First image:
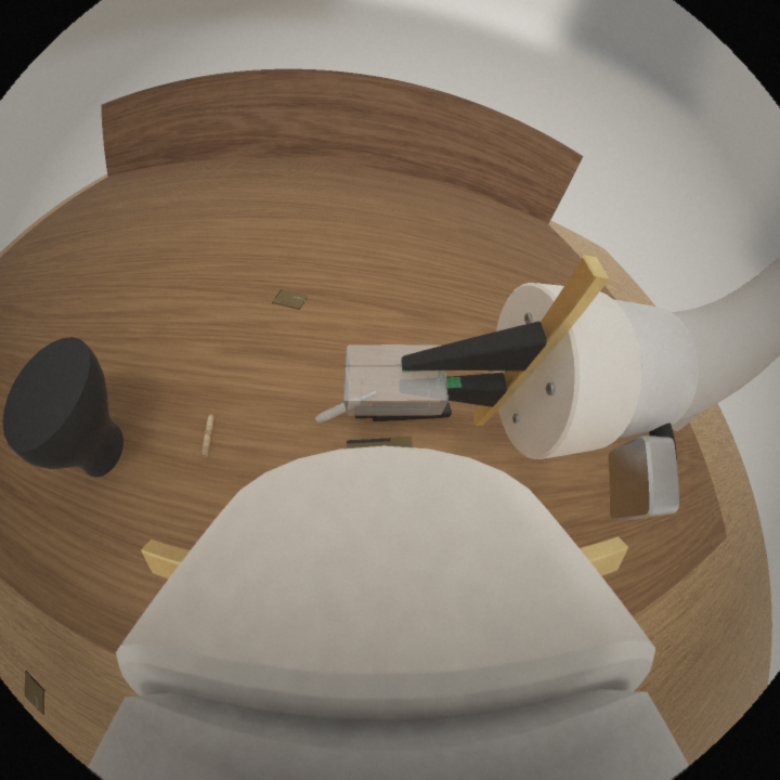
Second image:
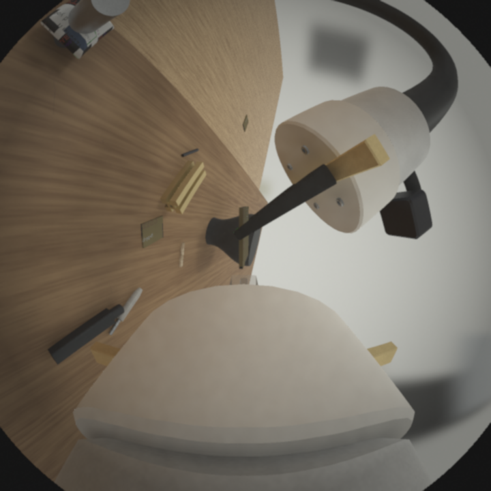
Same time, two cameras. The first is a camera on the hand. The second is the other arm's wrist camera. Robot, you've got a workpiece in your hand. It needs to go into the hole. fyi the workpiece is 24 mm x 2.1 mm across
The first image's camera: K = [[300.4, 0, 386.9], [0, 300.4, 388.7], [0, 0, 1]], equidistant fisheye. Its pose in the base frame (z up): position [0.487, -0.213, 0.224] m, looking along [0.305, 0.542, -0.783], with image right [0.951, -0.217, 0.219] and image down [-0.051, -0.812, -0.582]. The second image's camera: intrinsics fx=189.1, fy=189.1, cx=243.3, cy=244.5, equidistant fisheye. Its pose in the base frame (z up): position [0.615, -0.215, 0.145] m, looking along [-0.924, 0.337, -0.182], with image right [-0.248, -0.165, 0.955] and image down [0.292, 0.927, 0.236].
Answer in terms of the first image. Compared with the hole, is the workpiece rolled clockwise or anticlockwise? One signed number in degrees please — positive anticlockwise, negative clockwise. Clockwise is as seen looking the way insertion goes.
-8.0

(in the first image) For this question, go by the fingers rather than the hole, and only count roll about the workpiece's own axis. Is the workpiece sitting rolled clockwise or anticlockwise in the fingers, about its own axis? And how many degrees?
8.0° clockwise

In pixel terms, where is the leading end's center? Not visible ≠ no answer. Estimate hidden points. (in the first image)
(378, 439)

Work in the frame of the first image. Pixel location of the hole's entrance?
(395, 408)

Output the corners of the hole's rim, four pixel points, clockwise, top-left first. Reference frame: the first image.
(360, 406), (430, 406), (428, 410), (361, 410)

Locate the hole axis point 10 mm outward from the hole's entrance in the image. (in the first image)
(395, 433)

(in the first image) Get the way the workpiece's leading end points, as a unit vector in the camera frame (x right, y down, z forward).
[-0.10, -0.91, 0.41]

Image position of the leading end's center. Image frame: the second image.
(244, 262)

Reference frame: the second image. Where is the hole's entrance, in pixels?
(243, 285)

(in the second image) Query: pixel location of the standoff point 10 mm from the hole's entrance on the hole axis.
(243, 268)

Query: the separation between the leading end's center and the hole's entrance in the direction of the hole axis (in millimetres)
12.0

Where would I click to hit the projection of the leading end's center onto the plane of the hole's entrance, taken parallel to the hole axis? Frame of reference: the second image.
(244, 281)

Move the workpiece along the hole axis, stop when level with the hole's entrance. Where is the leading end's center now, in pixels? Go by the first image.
(378, 408)
